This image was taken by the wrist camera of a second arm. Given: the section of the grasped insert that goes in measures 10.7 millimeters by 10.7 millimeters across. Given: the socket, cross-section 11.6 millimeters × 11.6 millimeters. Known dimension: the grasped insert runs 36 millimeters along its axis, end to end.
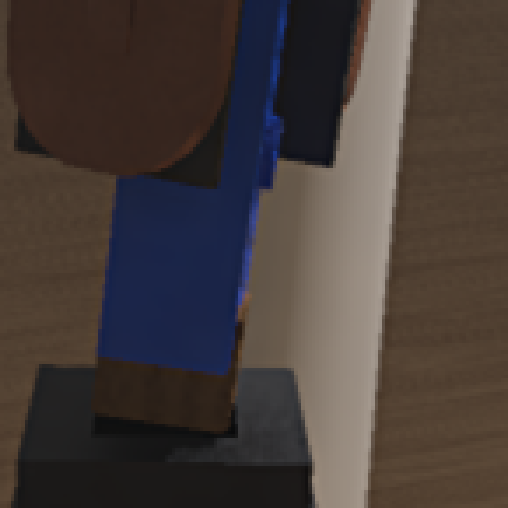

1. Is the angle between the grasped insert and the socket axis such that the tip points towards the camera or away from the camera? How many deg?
5° towards
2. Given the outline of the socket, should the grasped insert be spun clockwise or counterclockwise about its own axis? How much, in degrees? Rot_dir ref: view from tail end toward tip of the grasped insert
6° counterclockwise
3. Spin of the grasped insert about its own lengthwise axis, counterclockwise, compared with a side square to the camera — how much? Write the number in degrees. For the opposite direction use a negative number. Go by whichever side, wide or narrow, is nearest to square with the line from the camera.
-4
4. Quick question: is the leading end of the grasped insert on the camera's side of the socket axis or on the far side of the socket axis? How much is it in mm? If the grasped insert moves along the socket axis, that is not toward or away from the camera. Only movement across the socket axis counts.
2 mm to the camera's side
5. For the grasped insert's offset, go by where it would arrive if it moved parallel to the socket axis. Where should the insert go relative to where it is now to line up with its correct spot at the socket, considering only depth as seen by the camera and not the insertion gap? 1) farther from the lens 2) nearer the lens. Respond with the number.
1
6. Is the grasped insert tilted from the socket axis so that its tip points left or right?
left
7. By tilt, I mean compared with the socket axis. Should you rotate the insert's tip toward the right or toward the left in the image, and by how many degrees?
Toward the right, 6°
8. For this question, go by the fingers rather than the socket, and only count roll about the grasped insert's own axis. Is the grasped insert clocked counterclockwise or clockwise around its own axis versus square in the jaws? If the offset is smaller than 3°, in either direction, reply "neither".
counterclockwise
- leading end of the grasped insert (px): (165, 406)
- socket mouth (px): (165, 411)
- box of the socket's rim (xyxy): [91, 386, 238, 437]
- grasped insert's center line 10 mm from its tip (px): (181, 284)
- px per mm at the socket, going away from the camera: 4.2
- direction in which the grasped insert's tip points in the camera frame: [-0.13, 0.93, 0.35]
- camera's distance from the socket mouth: 13.5 cm
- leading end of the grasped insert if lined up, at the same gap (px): (165, 398)
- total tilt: 8°
